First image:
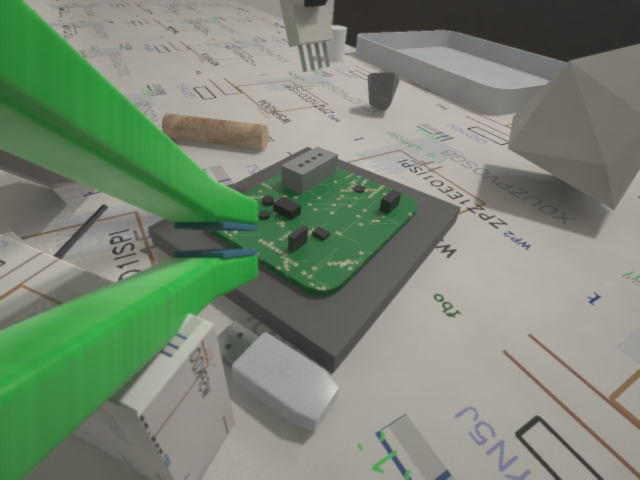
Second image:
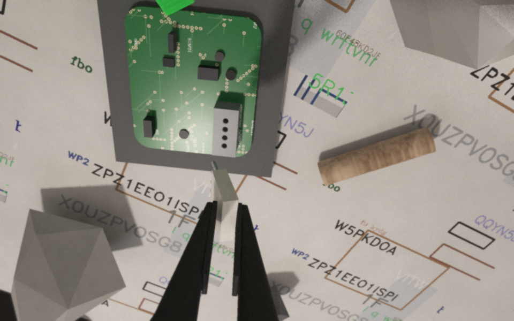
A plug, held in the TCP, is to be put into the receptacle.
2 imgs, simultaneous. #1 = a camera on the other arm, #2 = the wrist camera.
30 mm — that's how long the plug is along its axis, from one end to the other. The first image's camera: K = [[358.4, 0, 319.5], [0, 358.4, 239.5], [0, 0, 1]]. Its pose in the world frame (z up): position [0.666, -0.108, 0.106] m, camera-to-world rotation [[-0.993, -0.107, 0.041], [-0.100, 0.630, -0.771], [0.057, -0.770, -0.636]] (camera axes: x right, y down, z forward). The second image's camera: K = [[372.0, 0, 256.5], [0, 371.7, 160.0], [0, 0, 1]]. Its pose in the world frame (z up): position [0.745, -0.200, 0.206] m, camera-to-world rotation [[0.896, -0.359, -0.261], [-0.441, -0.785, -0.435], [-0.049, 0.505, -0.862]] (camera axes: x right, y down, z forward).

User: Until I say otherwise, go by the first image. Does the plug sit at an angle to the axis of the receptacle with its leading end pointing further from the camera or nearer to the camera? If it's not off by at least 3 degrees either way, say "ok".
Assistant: Nearer
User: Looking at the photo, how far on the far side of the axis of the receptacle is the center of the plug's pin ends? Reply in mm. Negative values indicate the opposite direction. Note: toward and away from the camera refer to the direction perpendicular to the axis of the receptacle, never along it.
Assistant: 0.7
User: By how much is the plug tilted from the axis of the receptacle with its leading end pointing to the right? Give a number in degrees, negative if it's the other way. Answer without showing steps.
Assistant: 15
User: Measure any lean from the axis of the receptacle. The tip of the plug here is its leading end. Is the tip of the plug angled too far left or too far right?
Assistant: Too far right
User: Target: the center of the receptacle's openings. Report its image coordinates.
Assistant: x=310, y=159
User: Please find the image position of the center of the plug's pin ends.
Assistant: x=316, y=69
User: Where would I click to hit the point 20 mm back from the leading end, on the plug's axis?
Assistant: x=306, y=14
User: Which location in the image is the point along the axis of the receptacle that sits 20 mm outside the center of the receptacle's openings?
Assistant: x=312, y=119
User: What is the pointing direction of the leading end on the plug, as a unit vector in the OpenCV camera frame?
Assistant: [0.20, 0.89, 0.41]
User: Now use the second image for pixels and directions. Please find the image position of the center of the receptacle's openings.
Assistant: x=224, y=133
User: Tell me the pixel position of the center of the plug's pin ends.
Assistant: x=212, y=176
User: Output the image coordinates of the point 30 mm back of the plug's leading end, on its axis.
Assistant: x=228, y=221
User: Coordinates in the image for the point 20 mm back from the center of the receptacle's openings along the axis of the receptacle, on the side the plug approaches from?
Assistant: x=220, y=151
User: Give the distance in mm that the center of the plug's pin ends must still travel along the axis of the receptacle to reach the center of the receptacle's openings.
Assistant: 41.5 mm
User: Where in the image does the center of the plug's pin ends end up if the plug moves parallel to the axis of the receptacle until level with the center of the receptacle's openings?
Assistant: x=224, y=135
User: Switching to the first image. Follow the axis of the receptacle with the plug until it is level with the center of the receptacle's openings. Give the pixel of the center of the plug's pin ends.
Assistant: x=312, y=159
